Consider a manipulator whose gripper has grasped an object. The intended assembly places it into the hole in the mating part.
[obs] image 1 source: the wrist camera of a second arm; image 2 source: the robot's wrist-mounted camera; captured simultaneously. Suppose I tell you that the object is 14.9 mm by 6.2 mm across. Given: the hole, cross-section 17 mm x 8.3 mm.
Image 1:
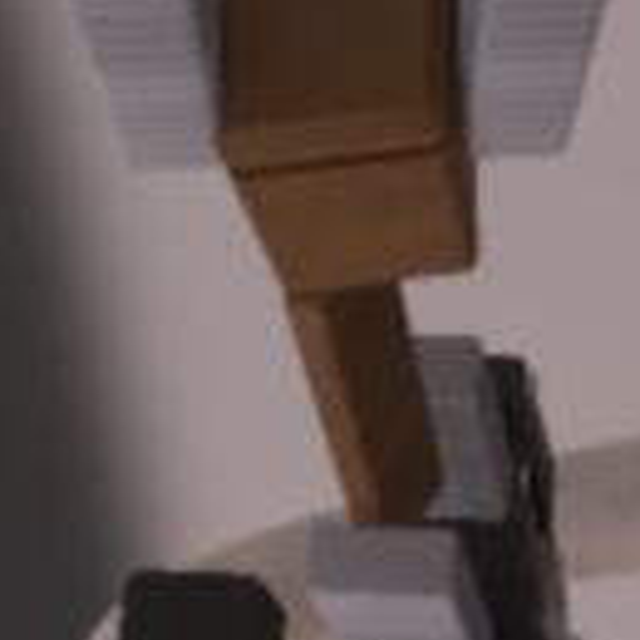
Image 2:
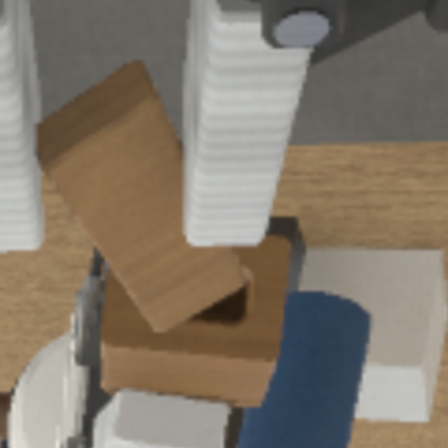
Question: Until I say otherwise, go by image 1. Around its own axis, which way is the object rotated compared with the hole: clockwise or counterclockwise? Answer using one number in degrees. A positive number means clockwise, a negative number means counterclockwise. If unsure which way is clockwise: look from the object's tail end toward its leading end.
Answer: -29
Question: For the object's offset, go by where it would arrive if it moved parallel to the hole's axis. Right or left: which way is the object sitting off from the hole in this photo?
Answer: left
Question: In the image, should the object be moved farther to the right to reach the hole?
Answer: Yes
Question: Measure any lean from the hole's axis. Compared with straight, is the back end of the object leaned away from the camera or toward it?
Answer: Toward the camera
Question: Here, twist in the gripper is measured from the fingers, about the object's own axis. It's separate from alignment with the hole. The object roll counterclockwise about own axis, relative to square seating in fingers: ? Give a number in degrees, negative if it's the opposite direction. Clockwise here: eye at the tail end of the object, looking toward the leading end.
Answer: +21
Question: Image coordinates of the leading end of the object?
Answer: (334, 259)
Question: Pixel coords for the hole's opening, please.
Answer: (377, 149)
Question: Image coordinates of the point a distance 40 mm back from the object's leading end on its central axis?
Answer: (398, 498)
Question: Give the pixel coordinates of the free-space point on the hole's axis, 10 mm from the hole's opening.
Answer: (394, 205)
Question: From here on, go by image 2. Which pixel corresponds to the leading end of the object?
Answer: (195, 293)
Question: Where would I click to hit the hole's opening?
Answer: (195, 291)
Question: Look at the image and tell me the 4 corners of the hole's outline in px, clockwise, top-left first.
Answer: (145, 261), (250, 271), (245, 322), (140, 311)
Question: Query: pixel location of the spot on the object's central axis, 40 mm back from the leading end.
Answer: (99, 130)
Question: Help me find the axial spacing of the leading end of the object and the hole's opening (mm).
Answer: 18.5 mm
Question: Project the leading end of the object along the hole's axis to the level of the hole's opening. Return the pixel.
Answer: (188, 343)
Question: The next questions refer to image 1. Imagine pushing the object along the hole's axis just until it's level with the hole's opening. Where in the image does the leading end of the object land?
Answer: (296, 162)
